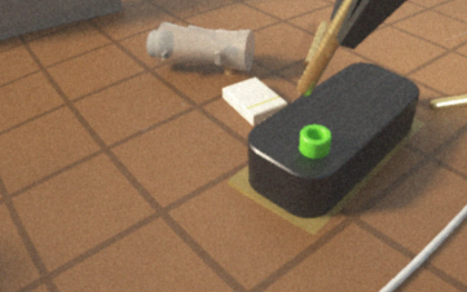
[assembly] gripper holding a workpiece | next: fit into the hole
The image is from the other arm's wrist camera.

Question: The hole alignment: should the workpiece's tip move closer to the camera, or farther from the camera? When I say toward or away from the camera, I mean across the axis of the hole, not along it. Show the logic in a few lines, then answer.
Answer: Leading end at (302, 93), hole at (316, 133)
Gap along the axis ≈ 10.4 mm
Pushed straight in, it lands at (299, 121)
Its miss has a component of 10.9 px farther from the camera
Scale that way ≈ 1.98 px/mm
Offset = 10.9 / 1.98 = 5.5 mm
So: Closer
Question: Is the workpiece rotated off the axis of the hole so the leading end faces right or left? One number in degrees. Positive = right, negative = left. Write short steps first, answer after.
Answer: Leading end at (302, 93)
20 mm back along its center line: (330, 42)
If it were straight, that would be at (307, 34)
The difference has a component of 23.8 px right
At about 3.57 px/mm, that's 23.8 / 3.57 = 6.7 mm
Its rear end leans asin(6.7 / 20) = 20° that way, so its leading end points left
So: -20
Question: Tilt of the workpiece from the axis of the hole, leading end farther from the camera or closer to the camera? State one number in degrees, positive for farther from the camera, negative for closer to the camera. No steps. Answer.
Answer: 4
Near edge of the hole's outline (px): (315, 139)
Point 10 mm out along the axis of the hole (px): (318, 107)
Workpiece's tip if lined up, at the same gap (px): (319, 105)
